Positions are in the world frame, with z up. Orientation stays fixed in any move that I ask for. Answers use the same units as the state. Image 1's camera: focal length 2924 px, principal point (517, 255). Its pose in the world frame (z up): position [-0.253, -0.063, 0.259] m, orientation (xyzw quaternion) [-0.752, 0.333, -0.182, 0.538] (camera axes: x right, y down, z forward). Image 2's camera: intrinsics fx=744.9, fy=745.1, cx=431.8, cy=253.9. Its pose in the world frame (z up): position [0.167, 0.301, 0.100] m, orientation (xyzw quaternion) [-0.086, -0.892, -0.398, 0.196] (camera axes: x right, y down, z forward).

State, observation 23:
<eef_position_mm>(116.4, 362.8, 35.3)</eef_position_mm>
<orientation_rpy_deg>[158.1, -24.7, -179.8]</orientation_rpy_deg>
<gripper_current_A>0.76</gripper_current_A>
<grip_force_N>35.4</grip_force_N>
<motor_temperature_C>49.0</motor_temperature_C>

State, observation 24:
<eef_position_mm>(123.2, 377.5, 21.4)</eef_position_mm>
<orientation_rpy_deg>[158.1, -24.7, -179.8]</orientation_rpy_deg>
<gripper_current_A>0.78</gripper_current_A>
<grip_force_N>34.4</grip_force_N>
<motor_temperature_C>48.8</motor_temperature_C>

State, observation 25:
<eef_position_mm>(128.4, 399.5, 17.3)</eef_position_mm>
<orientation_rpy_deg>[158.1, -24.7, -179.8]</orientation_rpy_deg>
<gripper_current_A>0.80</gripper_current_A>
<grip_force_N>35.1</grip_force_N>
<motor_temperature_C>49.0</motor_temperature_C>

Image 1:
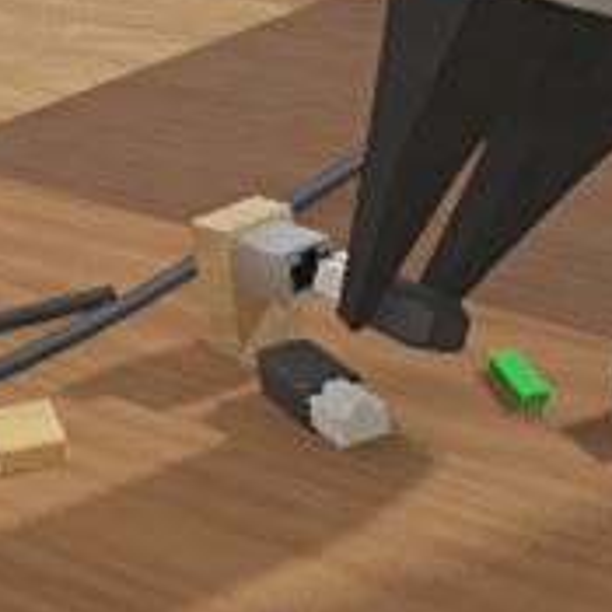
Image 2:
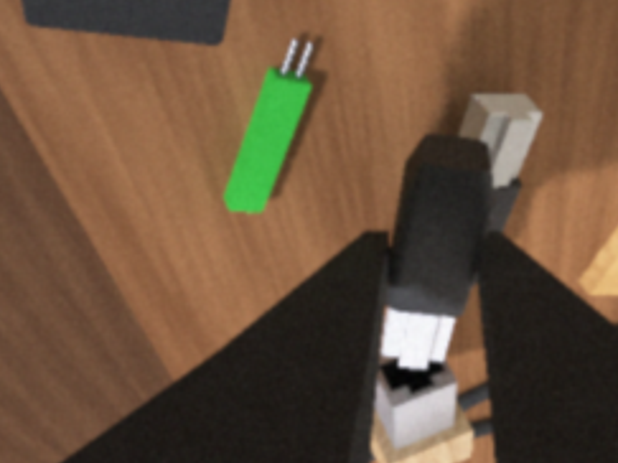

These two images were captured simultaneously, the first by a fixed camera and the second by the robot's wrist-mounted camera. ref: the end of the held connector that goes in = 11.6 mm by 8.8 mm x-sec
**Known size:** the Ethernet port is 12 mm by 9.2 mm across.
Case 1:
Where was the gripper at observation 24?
(123.2, 377.5, 21.4)
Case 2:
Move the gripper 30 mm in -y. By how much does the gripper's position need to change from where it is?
(0.0, -30.0, 0.0)
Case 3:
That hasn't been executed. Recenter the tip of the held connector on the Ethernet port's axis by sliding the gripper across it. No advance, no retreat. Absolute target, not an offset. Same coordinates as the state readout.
(128.4, 399.5, 16.4)
